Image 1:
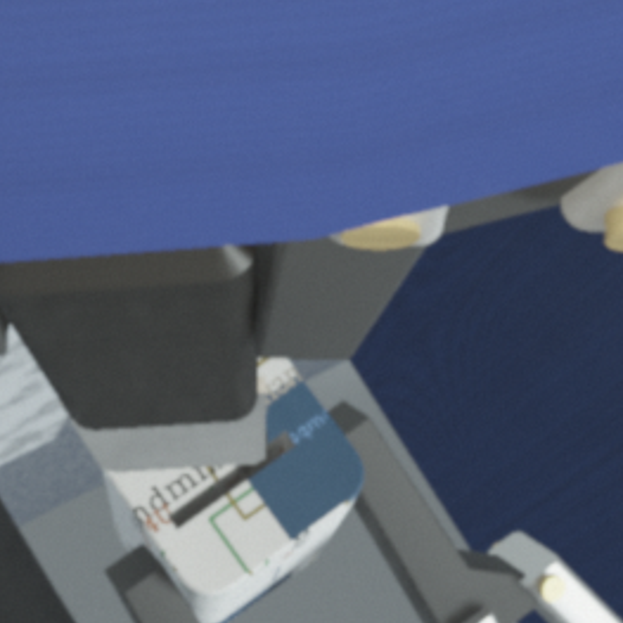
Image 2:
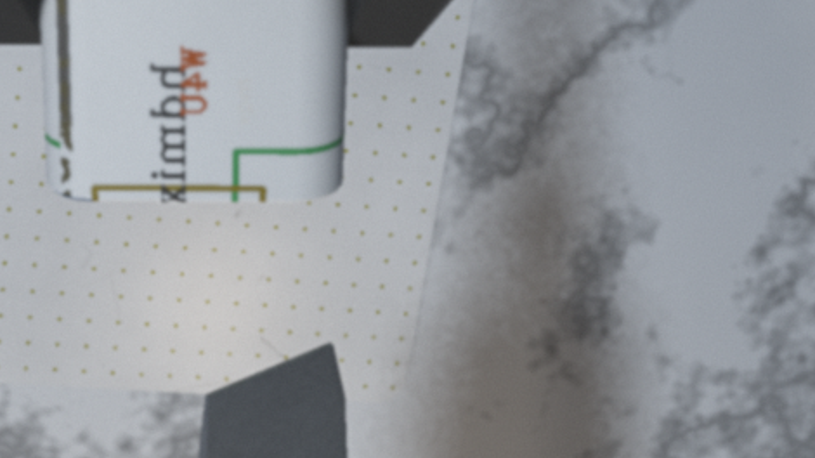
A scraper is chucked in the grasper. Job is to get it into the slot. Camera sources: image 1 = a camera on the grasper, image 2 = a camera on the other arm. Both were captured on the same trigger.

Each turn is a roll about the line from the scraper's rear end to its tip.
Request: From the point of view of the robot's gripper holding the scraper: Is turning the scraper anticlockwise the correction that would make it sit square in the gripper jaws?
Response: No
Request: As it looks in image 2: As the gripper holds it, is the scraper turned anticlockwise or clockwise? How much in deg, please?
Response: 4° clockwise
